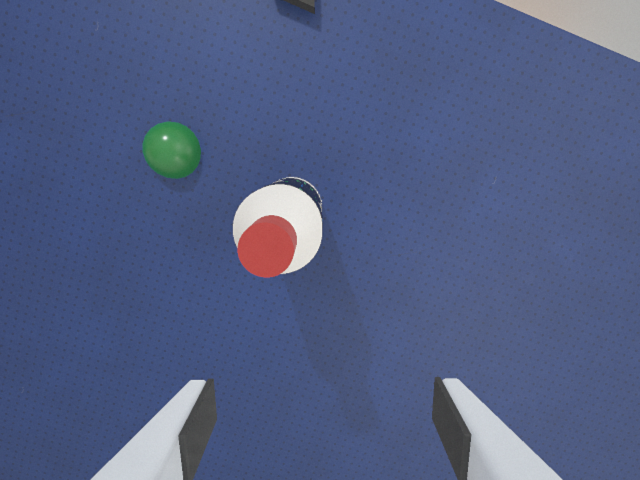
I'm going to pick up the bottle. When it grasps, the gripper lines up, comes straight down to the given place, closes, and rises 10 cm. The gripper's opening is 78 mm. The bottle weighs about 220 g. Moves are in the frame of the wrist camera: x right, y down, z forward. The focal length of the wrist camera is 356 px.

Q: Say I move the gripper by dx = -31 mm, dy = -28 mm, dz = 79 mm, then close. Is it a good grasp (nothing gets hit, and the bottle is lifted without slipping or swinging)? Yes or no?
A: No

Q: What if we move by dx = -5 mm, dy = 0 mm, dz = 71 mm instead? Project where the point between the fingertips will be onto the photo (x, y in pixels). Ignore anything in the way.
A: [313, 341]

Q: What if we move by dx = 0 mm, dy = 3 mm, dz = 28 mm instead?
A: [324, 376]
